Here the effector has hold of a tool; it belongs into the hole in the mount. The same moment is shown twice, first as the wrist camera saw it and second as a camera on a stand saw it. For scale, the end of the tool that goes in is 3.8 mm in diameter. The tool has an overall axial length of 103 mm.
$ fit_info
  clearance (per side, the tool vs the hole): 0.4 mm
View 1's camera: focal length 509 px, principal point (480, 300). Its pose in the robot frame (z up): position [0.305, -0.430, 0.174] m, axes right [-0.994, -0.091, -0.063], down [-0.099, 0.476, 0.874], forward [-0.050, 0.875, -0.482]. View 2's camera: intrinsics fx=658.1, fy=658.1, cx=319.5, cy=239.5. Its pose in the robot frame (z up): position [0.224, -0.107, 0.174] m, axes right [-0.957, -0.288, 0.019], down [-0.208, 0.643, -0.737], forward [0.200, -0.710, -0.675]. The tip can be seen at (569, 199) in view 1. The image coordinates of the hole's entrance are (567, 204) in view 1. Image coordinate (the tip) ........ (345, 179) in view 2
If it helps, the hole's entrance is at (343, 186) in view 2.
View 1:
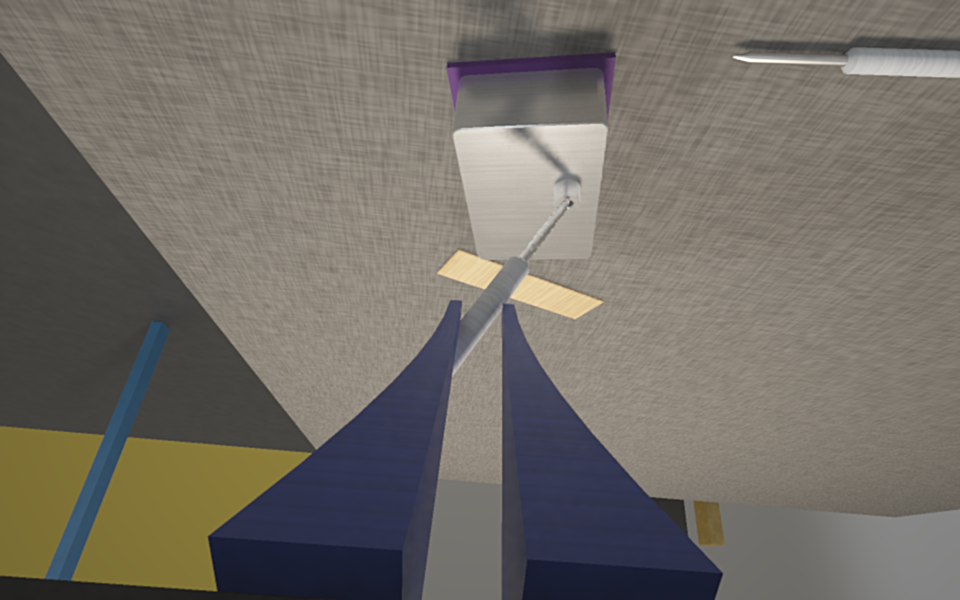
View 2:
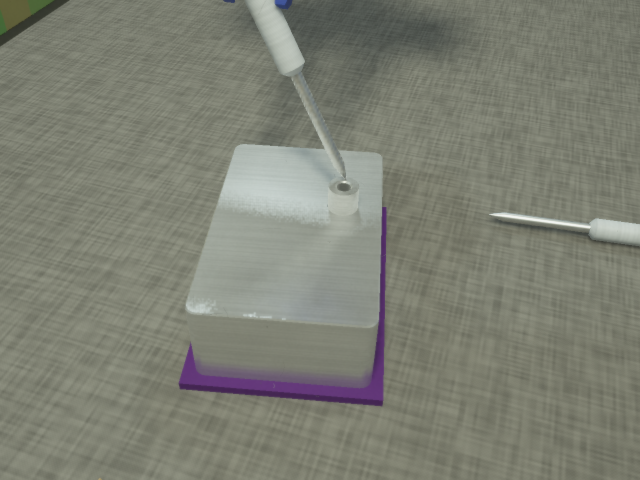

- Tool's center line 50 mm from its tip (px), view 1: (505, 283)
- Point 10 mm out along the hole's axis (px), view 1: (568, 224)
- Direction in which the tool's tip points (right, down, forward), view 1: [0.52, -0.67, 0.52]
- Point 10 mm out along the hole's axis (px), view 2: (345, 161)
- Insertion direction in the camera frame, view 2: [-0.02, 0.74, 0.68]
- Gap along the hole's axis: 0.3 mm
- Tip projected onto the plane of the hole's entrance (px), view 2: (345, 179)
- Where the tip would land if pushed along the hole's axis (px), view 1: (569, 198)
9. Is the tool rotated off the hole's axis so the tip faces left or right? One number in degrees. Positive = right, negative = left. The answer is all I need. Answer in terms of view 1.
+26
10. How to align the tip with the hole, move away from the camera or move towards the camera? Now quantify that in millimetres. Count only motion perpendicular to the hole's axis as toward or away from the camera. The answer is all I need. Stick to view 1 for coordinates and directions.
Away, 3.4 mm
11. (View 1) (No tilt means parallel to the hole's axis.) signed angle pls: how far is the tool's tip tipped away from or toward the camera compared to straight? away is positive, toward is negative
+13°
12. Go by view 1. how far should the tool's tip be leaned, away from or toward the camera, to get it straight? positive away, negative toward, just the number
-13°
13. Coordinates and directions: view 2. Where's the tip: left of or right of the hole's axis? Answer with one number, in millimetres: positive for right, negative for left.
+0.5
